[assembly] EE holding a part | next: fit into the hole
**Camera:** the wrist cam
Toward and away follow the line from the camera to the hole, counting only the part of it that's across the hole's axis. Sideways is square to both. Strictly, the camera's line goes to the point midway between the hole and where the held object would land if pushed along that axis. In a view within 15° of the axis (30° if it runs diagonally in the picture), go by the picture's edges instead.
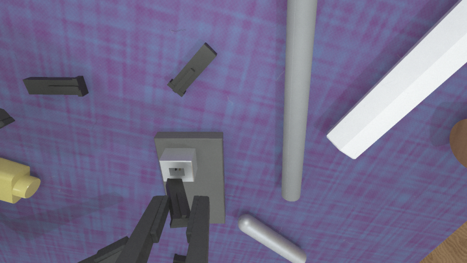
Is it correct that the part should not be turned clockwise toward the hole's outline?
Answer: Yes
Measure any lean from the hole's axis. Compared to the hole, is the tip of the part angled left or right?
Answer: Left.
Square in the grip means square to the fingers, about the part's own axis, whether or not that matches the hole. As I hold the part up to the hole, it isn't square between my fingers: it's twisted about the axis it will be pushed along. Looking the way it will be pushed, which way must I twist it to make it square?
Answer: Counterclockwise
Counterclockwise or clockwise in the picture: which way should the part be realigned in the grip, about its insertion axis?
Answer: counterclockwise
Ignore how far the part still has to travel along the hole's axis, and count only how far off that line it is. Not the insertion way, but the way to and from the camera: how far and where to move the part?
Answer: 5 mm closer to the camera
